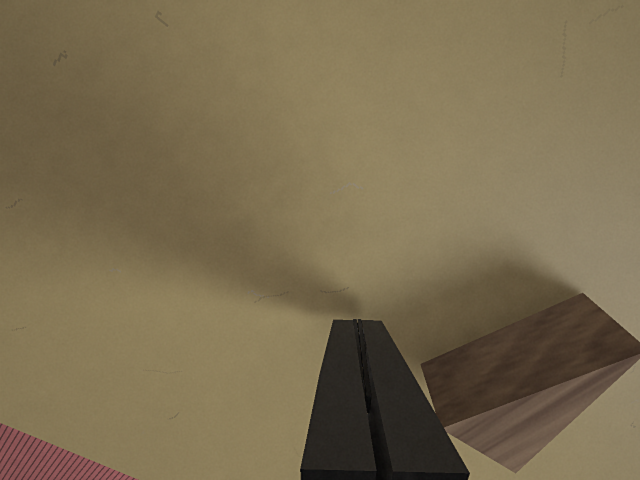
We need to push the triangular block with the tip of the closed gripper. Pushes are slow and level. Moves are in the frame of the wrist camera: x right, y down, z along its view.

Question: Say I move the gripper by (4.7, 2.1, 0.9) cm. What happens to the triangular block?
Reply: It slides, and turns counterclockwise by about 50° (seen from above).
